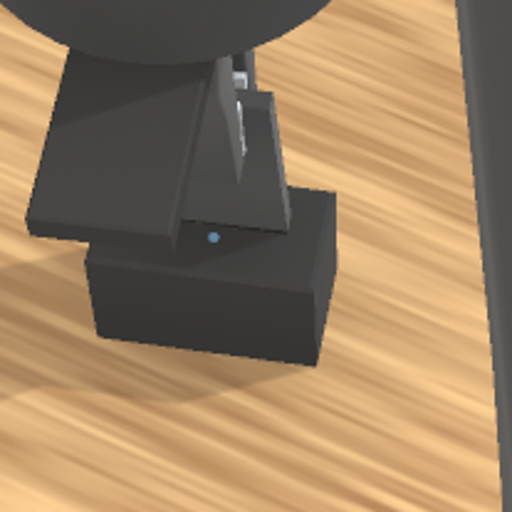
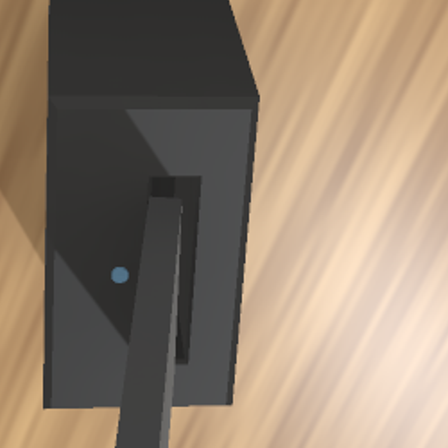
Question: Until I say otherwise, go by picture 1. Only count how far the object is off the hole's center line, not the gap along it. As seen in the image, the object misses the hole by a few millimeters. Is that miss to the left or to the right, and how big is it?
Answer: To the right, 1.1 mm
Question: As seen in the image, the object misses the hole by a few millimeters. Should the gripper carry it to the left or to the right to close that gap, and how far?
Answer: To the left, 1.1 mm
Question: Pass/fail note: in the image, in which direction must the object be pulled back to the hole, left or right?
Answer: Left
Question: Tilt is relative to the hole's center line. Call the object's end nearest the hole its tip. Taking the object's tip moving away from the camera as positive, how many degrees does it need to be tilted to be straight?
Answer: -8°
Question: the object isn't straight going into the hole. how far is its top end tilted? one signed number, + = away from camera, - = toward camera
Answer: -8°
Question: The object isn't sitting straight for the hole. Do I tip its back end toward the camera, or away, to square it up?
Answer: Away
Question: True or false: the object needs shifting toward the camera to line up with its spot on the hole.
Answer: False
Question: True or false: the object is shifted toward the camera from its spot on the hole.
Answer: True
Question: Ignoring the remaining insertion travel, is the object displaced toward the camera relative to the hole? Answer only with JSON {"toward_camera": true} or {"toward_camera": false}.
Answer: {"toward_camera": true}
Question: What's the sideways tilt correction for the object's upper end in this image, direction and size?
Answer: Right, 3°
